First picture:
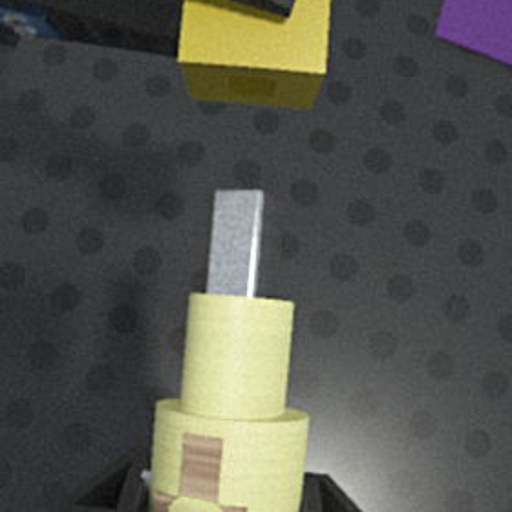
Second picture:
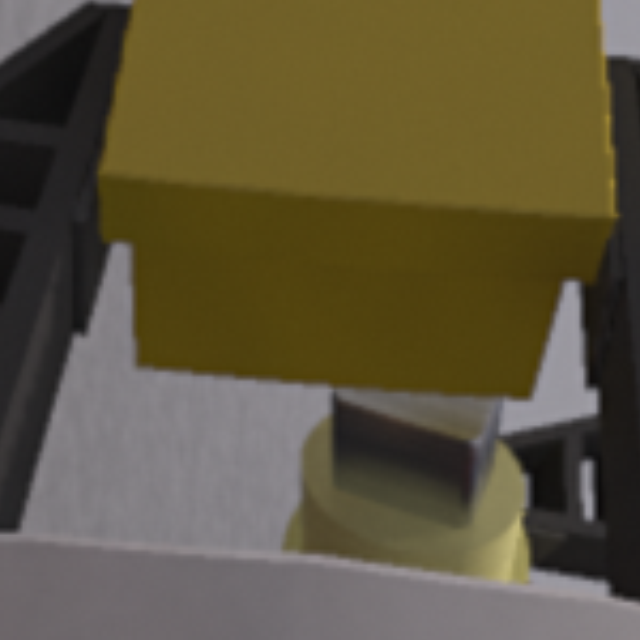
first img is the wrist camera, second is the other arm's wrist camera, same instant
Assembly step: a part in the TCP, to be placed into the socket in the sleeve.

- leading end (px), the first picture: (251, 196)
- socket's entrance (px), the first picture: (250, 87)
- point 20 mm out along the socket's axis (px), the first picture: (240, 205)
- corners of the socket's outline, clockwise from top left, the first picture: (225, 75), (277, 79), (273, 98), (227, 94)
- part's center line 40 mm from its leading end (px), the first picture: (228, 453)
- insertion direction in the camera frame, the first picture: [0.09, -1.00, -0.02]
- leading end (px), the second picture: (419, 385)
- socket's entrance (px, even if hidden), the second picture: (342, 261)
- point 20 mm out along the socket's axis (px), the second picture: (325, 399)
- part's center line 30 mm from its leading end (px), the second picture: (406, 543)
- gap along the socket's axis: 19.1 mm
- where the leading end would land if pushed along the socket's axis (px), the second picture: (445, 252)
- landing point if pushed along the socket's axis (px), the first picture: (261, 77)
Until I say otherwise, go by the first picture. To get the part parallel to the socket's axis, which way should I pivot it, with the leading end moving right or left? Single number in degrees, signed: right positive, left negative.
0
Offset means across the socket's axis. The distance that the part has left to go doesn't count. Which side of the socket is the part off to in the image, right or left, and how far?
Right, 1.5 mm
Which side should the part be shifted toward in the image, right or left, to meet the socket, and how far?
Left, 1.5 mm
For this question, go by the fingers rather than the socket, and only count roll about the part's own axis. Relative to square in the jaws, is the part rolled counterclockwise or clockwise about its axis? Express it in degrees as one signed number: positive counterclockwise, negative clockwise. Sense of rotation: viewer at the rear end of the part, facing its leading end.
18
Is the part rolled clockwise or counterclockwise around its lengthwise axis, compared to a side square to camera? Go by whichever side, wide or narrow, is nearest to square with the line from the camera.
counterclockwise
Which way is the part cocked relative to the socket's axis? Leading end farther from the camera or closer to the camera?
farther
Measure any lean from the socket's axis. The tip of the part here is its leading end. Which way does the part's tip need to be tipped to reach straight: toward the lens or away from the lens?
Toward the lens, by 3°.
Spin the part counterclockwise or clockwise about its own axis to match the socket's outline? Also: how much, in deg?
clockwise, 18°
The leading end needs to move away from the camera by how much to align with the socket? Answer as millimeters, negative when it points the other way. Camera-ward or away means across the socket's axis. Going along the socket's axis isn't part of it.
7.6
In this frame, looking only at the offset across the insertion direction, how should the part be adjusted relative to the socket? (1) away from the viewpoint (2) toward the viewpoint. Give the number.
1
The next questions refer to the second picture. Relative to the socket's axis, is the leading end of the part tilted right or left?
left
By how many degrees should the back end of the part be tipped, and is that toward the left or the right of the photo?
3°, toward the left.
